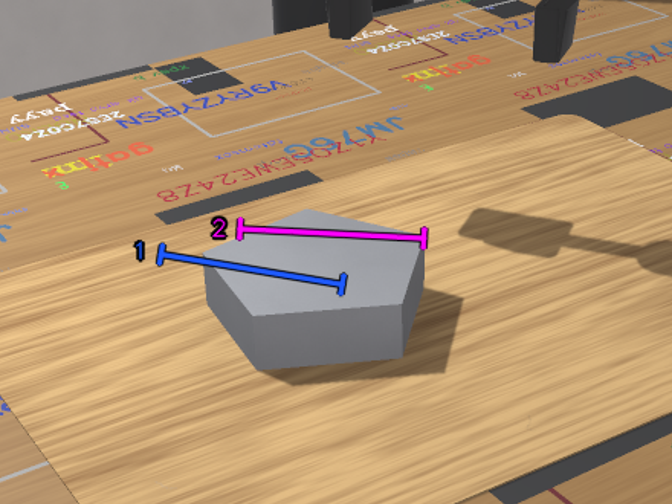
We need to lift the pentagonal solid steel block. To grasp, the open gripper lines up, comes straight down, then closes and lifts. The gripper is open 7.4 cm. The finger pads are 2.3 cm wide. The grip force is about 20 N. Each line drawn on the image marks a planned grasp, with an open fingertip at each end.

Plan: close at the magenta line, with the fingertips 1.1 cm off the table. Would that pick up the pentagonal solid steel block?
No
